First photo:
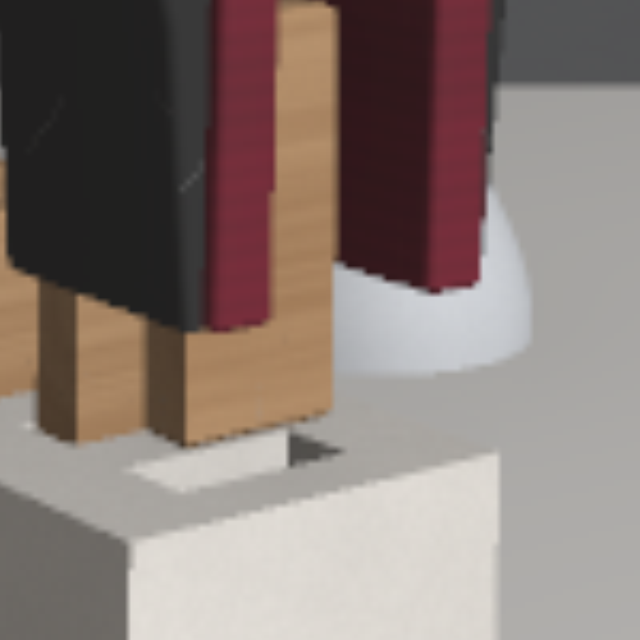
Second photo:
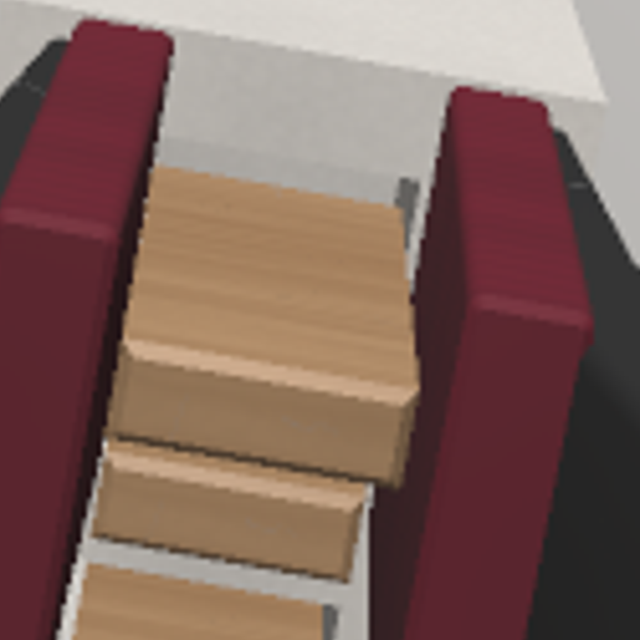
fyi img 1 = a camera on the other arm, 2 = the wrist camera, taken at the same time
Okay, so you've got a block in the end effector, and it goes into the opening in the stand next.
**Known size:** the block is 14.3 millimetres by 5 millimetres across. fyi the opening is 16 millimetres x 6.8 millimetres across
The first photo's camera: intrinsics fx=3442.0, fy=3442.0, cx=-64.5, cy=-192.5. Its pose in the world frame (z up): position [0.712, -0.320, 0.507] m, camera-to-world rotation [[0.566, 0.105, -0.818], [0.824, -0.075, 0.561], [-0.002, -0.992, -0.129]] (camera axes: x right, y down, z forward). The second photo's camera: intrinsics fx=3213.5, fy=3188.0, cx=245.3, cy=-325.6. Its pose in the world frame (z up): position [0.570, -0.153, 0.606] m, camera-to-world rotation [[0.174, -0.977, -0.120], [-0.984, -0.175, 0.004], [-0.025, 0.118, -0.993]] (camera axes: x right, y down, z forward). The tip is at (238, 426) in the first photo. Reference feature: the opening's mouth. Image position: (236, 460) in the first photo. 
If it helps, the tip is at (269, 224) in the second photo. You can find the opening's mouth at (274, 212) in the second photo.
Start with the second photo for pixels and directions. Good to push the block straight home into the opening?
Yes. It's lined up and straight, so slide it straight in.
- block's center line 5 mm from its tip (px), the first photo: (239, 362)
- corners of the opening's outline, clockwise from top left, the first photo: (124, 468), (288, 430), (346, 452), (180, 492)
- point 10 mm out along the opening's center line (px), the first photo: (237, 331)
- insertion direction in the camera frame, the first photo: [0.00, 0.99, 0.13]
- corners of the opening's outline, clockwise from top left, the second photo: (147, 132), (421, 180), (399, 292), (128, 244)
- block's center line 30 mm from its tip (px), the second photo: (261, 404)
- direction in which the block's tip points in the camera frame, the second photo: [0.02, -0.12, 0.99]
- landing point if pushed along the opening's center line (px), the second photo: (270, 211)
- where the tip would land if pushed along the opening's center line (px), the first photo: (238, 459)

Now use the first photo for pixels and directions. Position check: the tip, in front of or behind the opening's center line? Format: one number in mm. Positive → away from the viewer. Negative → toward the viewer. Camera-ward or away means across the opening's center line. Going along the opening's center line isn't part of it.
0.1
